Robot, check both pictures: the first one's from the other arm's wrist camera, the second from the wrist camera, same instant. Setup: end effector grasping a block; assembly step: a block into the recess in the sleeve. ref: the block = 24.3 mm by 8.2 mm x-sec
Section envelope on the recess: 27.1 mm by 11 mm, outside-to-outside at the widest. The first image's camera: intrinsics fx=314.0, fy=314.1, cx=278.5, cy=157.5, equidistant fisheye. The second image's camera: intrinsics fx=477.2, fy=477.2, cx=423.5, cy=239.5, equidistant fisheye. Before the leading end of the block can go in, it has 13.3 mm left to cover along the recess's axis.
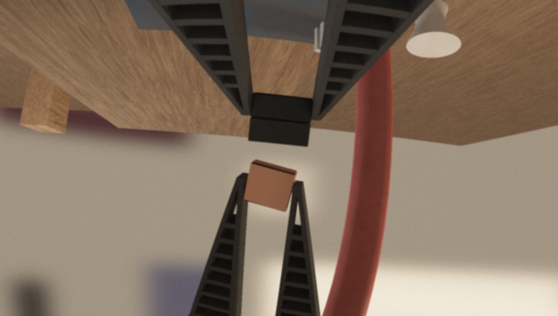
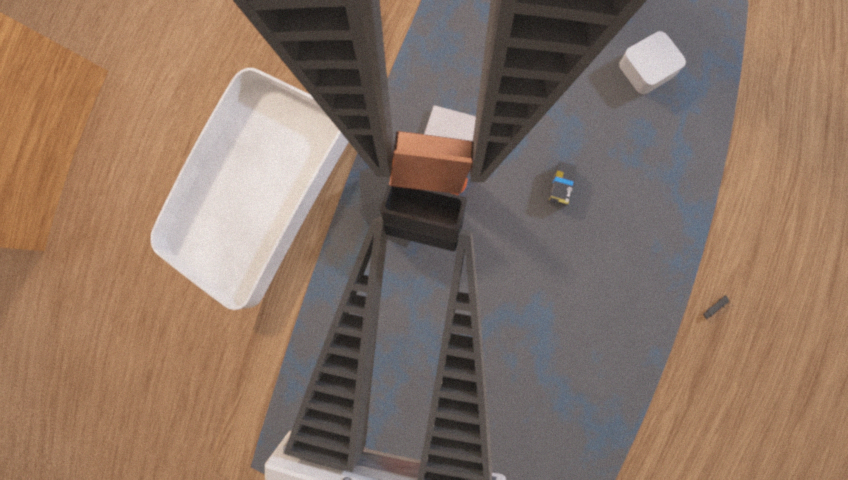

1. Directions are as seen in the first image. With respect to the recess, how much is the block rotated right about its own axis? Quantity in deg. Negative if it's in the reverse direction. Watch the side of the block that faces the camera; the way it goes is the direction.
-11

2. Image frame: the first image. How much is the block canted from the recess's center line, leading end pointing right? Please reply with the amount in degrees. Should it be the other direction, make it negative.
7

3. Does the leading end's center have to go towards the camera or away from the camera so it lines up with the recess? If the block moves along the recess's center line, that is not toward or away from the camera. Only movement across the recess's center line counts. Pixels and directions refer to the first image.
Towards

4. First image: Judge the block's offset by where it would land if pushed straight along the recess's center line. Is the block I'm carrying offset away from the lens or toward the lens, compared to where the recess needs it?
It's offset away from the lens.

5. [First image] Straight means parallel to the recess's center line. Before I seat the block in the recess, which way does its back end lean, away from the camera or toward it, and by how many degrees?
Away from the camera, by 3 degrees.

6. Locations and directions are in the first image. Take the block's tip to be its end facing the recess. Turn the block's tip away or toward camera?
away

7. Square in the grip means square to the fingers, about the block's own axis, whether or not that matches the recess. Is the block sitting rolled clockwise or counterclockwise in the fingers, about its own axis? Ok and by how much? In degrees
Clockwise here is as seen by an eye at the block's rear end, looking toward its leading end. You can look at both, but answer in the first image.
0°
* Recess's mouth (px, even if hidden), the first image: (277, 141)
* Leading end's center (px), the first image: (274, 165)
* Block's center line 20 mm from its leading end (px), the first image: (266, 200)
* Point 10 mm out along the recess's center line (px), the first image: (275, 161)
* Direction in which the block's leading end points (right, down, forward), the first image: [0.23, -0.94, -0.24]
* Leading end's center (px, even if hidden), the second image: (425, 180)
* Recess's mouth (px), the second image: (423, 204)
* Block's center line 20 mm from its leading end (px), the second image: (433, 149)
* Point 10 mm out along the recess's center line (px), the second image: (423, 191)
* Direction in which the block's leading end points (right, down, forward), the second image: [-0.12, 0.37, 0.92]
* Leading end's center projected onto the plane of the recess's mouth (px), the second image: (425, 197)
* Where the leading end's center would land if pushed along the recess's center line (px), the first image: (277, 141)

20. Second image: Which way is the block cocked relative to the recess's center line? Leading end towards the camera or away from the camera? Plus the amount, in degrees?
Towards, 1°

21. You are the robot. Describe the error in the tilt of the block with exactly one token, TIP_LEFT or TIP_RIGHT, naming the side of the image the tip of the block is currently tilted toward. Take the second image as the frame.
TIP_LEFT

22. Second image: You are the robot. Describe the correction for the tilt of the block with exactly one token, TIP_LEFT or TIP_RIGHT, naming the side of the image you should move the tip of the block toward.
TIP_RIGHT

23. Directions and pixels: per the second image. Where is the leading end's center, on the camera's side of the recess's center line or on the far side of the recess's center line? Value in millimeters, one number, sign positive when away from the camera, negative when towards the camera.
3

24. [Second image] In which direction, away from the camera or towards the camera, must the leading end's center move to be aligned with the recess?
Towards
